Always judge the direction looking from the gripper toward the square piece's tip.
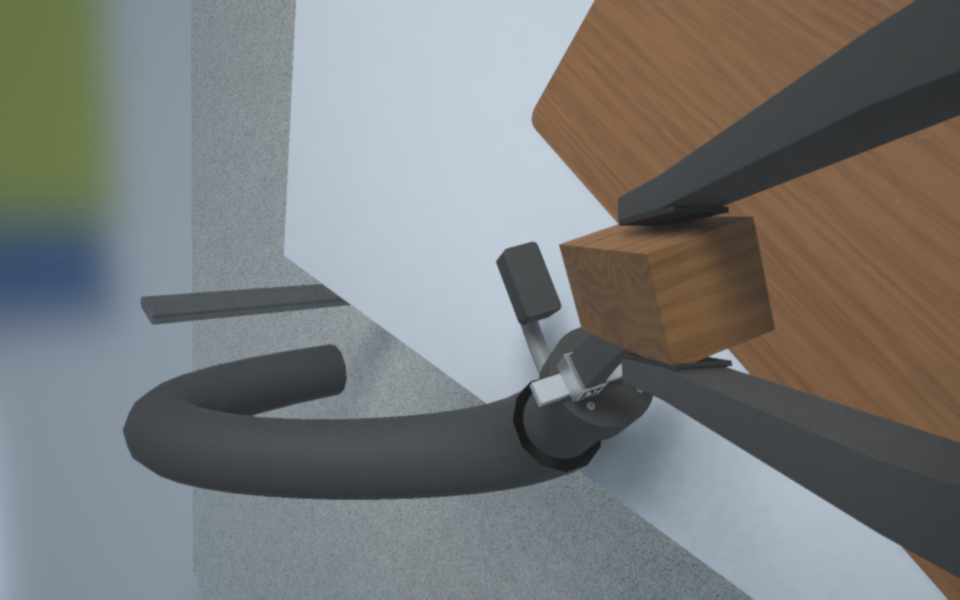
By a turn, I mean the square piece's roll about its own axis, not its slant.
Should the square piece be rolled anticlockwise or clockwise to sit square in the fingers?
Clockwise
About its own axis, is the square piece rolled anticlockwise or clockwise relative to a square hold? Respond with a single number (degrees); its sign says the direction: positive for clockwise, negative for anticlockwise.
-17
